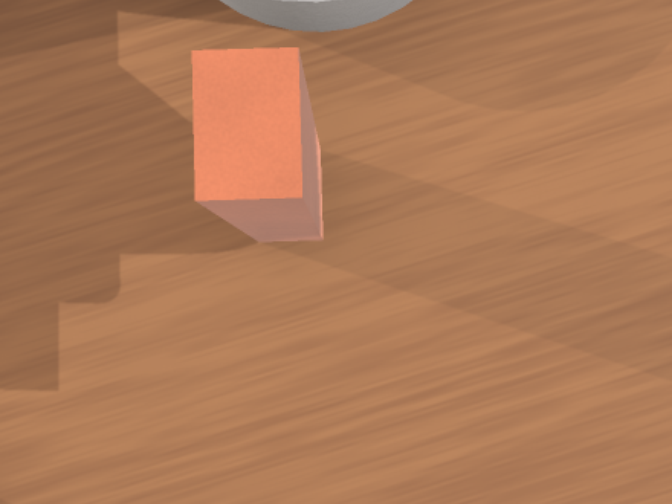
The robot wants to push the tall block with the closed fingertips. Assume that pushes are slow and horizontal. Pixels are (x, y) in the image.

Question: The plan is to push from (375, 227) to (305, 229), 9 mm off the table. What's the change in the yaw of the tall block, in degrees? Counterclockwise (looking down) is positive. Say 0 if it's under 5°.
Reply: -16
